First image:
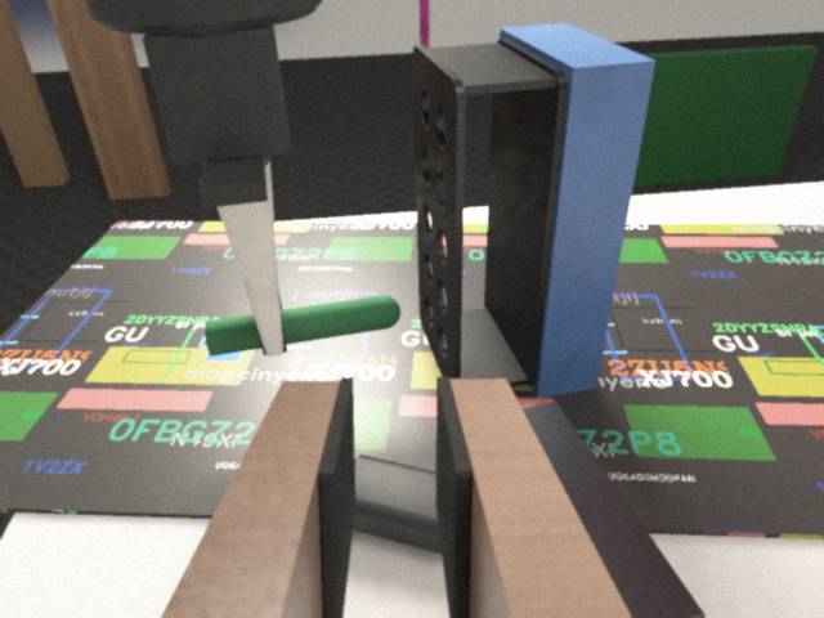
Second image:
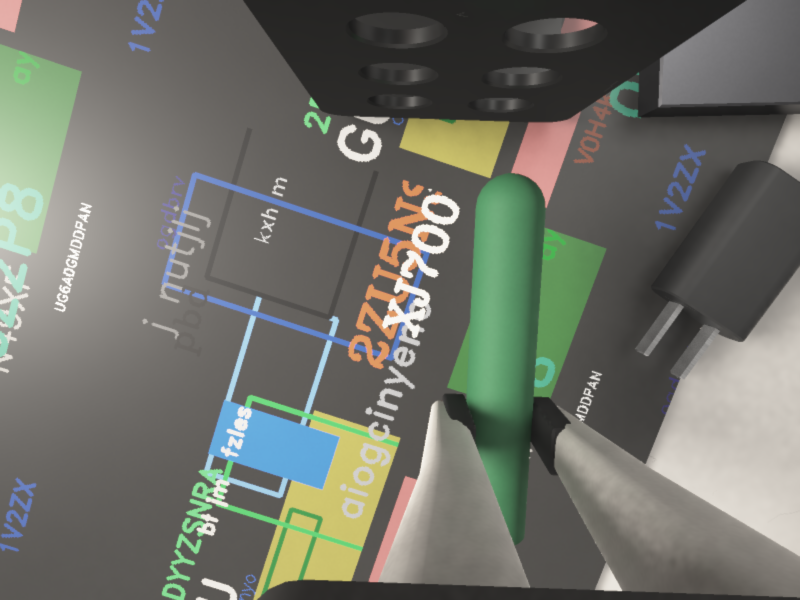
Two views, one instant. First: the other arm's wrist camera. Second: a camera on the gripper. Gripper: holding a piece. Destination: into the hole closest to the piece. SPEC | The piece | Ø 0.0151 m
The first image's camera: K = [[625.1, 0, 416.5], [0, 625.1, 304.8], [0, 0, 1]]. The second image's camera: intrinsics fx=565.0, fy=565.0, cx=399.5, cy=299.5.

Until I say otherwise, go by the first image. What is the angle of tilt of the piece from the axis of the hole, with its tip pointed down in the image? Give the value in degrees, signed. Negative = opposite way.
0
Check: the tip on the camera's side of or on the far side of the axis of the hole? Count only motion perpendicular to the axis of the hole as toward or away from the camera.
Far side
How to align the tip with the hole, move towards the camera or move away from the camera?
Towards
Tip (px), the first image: (400, 309)
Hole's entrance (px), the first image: (441, 297)
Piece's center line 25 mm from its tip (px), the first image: (343, 318)
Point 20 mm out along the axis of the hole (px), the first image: (397, 303)
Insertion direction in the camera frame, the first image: [0.97, -0.15, 0.17]
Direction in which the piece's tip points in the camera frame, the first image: [0.97, -0.15, 0.17]
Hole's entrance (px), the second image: (521, 78)
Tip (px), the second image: (512, 173)
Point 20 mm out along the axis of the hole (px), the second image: (515, 177)
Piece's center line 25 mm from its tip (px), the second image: (505, 288)
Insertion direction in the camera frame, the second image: [0.03, -0.99, -0.12]
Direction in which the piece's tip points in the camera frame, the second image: [0.03, -0.99, -0.12]
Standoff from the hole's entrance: 19.0 mm
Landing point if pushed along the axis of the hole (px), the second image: (517, 83)
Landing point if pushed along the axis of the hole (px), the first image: (441, 303)
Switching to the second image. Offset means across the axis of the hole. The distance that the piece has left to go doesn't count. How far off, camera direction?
3.4 mm too far from the camera.
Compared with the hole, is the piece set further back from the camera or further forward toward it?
Further back
